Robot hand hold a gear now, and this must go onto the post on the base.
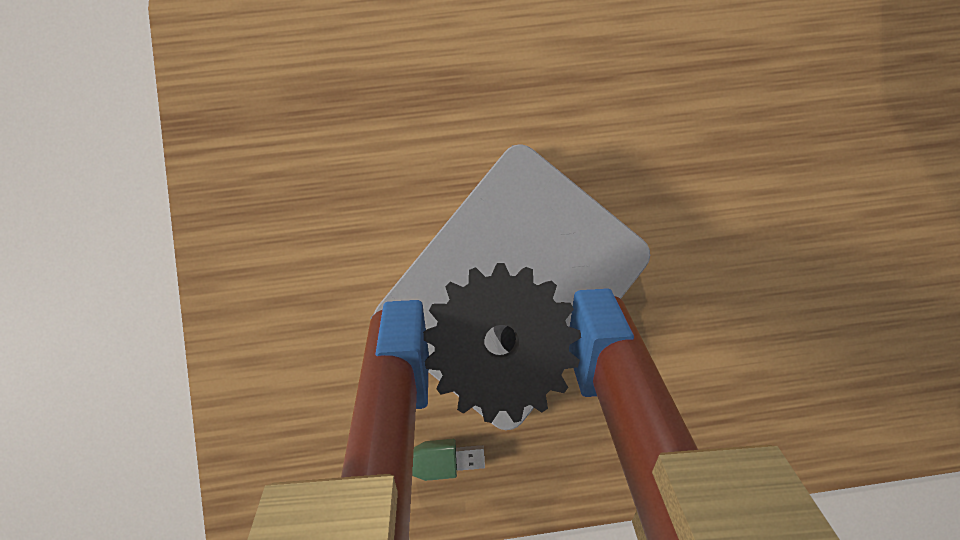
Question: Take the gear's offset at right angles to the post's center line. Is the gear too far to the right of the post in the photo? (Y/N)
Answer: N

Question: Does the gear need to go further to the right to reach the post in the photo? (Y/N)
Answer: Y
